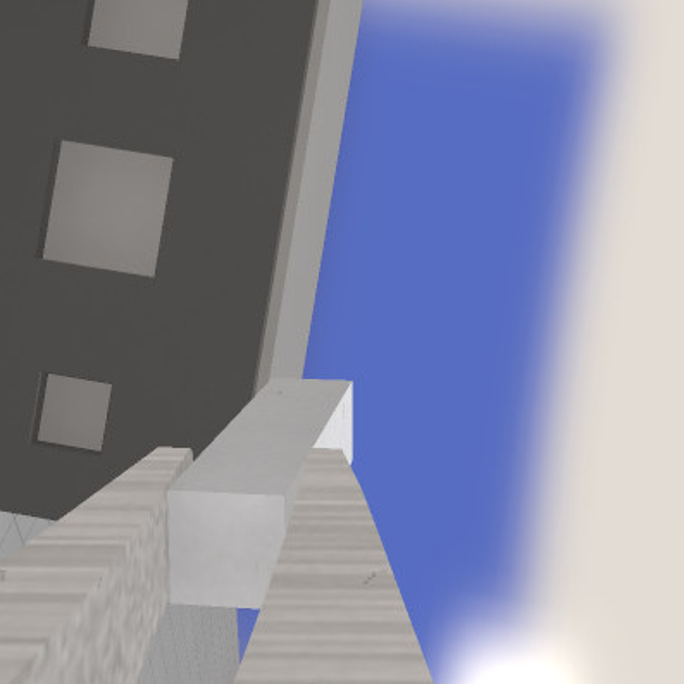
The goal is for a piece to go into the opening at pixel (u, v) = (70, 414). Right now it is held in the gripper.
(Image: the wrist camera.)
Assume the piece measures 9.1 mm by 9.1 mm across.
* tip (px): (312, 418)
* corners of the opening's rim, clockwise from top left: (41, 372), (111, 384), (99, 455), (29, 443)
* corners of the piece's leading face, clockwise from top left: (272, 377), (352, 380), (352, 459), (273, 456)
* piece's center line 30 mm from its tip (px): (233, 538)
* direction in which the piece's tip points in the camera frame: [0.11, -0.12, 0.99]
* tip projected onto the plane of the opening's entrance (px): (337, 384)

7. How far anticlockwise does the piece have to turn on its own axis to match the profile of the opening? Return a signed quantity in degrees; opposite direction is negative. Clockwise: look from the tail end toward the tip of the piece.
-8

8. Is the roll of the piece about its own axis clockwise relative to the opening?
no

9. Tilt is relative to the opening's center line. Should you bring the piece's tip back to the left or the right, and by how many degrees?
The left, 4°

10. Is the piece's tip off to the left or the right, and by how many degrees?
The right, 4°

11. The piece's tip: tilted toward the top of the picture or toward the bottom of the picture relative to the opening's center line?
up

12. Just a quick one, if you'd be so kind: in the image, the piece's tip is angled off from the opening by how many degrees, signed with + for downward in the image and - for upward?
-7°

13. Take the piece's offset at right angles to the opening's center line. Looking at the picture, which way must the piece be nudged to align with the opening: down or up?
Down

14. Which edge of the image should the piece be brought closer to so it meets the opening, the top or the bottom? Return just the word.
bottom
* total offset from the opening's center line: 38.7 mm
